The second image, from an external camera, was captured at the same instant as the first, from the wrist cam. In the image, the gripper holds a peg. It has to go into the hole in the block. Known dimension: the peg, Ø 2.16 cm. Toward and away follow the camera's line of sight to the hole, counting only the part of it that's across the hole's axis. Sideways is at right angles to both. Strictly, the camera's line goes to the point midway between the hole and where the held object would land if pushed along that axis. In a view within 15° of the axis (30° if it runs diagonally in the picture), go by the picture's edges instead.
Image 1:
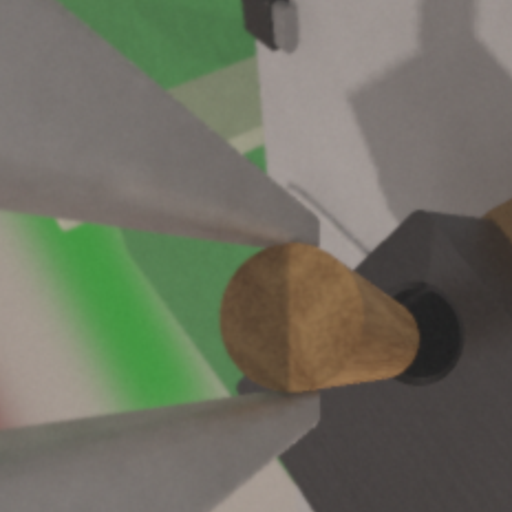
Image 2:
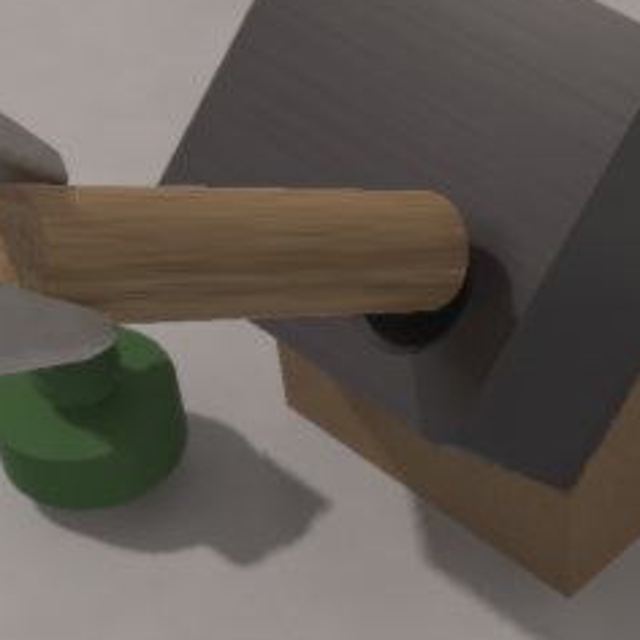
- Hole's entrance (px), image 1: [414, 333]
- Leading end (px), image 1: [378, 338]
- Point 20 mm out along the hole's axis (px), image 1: [380, 341]
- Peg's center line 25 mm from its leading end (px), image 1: [363, 334]
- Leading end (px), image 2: [426, 251]
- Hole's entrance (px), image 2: [409, 281]
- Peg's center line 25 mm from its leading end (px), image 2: [325, 252]
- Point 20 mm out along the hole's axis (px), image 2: [353, 252]
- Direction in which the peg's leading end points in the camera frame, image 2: [0.68, -0.15, 0.72]
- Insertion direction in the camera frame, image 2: [0.47, 0.09, 0.88]
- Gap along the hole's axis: 6.1 mm
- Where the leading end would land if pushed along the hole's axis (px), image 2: [442, 259]
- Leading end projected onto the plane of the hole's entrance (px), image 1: [388, 336]
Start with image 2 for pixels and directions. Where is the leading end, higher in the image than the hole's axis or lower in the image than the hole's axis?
Higher
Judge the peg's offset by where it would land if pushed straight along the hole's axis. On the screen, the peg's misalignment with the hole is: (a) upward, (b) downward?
(a) upward
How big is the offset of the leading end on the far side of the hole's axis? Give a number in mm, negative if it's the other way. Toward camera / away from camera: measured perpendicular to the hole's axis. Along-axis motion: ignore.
-4.5
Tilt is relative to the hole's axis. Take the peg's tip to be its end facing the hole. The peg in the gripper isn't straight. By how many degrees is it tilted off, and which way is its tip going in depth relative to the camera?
7°, tip toward the camera
